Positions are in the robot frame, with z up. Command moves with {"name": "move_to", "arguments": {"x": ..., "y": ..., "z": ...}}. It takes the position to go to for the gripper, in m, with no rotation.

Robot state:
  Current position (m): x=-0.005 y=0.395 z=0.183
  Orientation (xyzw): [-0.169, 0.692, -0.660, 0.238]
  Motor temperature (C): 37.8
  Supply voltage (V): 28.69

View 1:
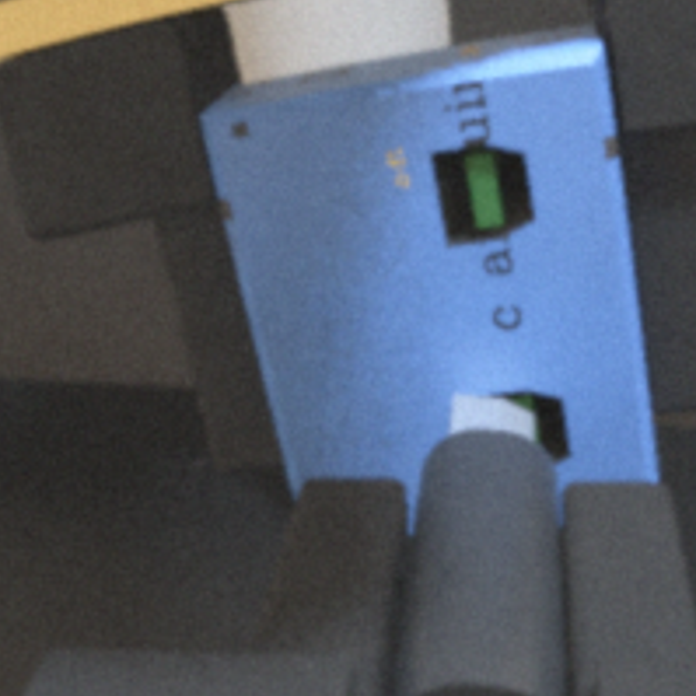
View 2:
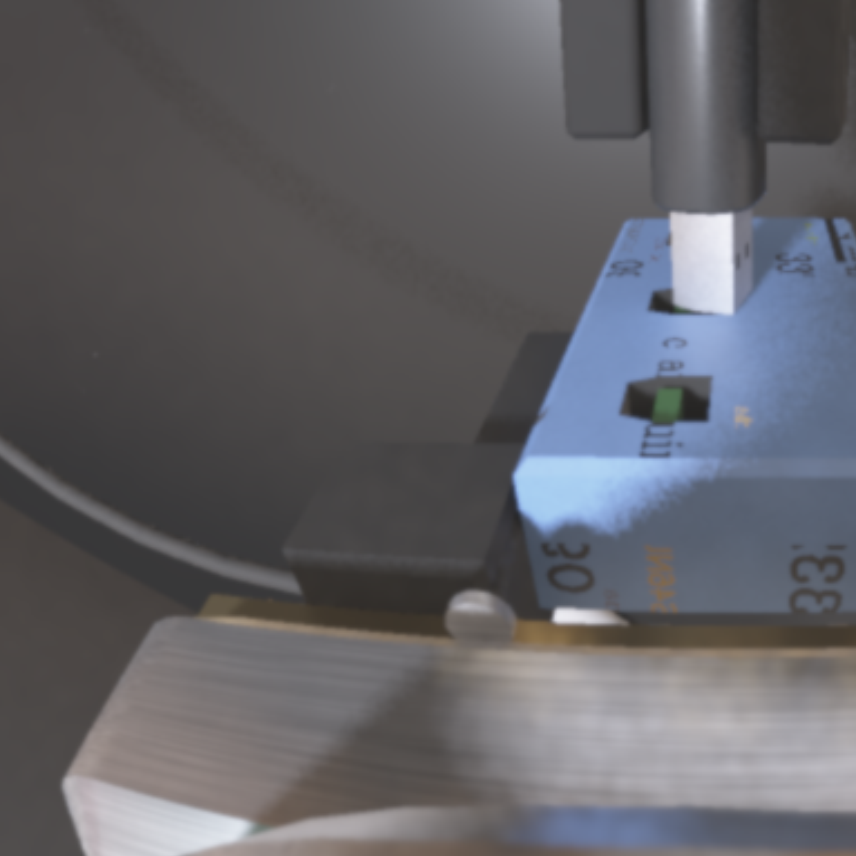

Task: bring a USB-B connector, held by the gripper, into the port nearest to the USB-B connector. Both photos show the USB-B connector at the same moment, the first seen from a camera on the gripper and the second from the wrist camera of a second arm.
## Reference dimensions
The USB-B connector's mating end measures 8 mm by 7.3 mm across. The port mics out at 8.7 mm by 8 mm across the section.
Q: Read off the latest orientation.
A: [-0.169, 0.692, -0.660, 0.238]
